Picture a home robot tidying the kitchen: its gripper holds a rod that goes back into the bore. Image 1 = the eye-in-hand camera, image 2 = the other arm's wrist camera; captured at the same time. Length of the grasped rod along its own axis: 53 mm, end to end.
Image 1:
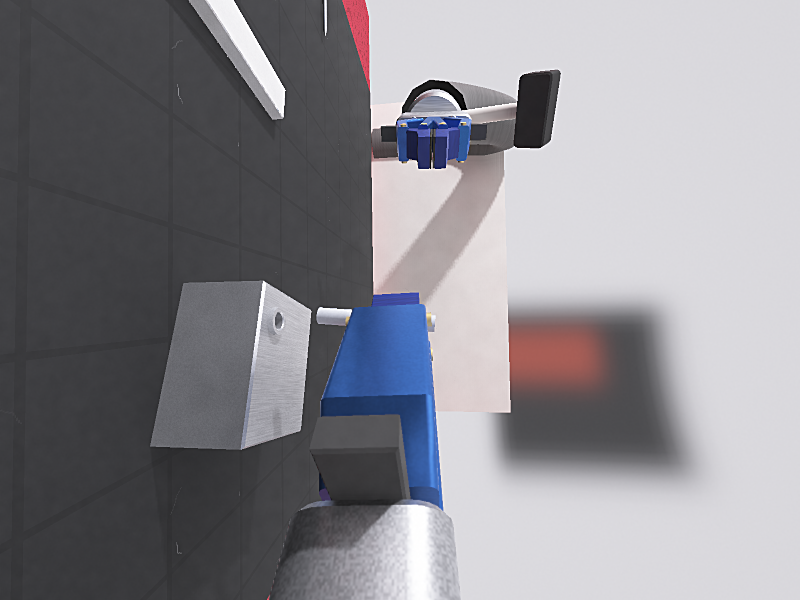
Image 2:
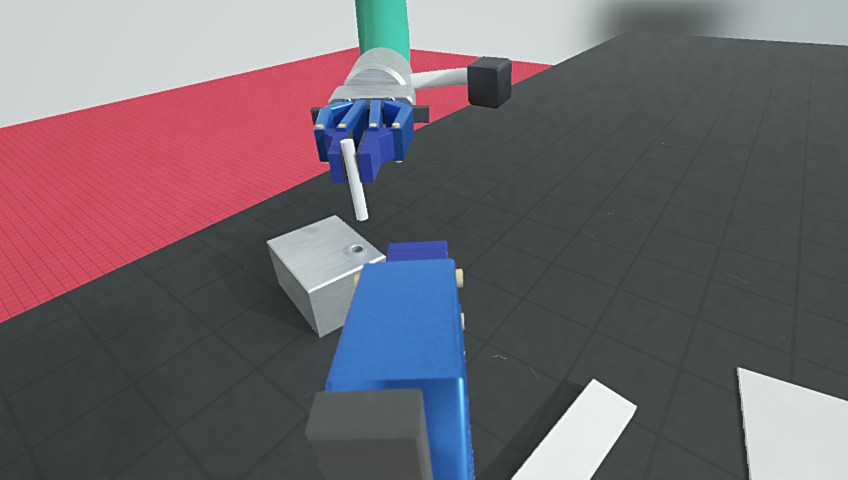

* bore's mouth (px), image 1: (279, 320)
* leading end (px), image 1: (319, 315)
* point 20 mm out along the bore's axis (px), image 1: (319, 320)
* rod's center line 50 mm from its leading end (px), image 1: (428, 323)
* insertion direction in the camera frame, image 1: [-0.99, 0.02, 0.11]
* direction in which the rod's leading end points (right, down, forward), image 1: [-0.99, -0.06, 0.11]
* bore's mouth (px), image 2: (357, 248)
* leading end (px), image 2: (362, 217)
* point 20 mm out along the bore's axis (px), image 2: (353, 224)
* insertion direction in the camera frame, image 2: [0.03, 0.82, 0.57]
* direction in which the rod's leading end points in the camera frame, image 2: [0.10, 0.84, 0.53]
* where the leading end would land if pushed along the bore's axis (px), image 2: (366, 245)
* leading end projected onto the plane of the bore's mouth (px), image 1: (272, 316)

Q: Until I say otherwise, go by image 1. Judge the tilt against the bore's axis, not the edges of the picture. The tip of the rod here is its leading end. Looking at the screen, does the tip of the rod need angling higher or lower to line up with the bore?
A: Lower

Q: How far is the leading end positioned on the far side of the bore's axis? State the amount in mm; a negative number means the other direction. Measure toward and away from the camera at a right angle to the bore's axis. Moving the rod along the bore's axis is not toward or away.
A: -6.7

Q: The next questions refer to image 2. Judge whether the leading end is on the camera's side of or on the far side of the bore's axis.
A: far side

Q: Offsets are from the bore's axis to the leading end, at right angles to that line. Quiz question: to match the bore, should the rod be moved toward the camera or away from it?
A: Toward it

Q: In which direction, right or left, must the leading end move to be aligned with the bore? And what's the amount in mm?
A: left, 6.6 mm
